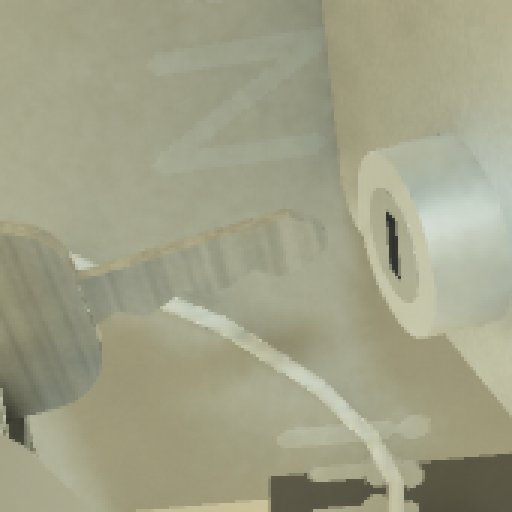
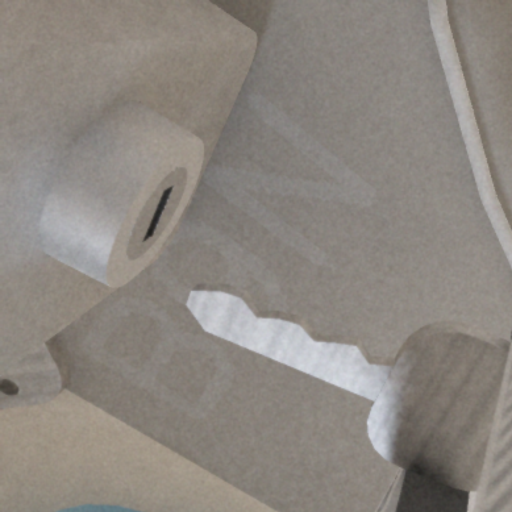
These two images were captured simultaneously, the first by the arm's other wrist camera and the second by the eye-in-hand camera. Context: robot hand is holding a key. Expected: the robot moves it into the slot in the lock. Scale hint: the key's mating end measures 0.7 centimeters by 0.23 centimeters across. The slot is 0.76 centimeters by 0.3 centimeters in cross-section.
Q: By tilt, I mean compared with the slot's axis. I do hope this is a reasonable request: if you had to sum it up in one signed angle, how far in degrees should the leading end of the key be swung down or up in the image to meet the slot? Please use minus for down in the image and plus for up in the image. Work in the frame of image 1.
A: -2°

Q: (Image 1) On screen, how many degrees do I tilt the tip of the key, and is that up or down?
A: 2°, down

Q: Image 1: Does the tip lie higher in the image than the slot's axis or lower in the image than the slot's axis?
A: Higher

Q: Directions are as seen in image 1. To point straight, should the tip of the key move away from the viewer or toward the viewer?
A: away

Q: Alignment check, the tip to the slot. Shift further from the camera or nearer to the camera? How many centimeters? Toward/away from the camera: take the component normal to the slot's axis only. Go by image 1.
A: 0.59 cm further

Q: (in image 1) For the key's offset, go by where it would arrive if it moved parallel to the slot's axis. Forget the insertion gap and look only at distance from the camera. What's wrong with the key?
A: Too close to the camera.
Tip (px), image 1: (324, 232)
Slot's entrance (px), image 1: (393, 245)
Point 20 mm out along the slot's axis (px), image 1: (209, 289)
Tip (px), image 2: (192, 294)
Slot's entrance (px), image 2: (157, 213)
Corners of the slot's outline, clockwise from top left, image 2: (163, 190), (174, 184), (152, 235), (141, 242)
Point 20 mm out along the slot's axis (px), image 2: (310, 298)
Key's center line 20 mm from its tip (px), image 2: (345, 360)
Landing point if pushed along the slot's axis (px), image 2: (128, 260)
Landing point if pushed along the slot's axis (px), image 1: (402, 213)

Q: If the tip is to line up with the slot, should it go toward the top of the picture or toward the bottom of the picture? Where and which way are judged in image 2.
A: Up

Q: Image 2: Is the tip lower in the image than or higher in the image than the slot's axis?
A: Lower
